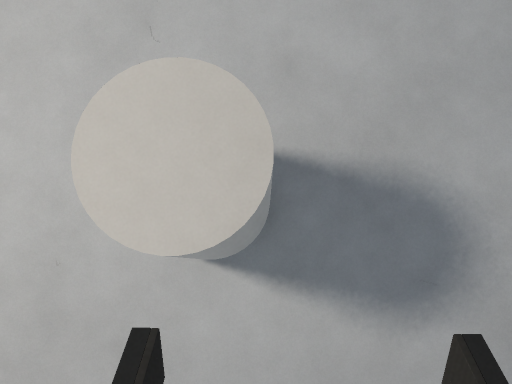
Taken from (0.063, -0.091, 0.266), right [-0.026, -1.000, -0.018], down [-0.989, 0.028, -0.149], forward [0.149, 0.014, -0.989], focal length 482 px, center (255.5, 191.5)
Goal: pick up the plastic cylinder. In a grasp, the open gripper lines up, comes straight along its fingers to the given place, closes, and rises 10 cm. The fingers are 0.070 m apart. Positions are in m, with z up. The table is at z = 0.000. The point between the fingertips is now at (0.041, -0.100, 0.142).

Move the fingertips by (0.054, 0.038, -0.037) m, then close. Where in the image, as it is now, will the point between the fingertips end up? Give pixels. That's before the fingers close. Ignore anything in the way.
(177, 174)

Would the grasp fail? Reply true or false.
false

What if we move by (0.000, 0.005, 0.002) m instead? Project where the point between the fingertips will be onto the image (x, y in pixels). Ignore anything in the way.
(285, 357)

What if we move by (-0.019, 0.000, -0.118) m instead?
(285, 350)
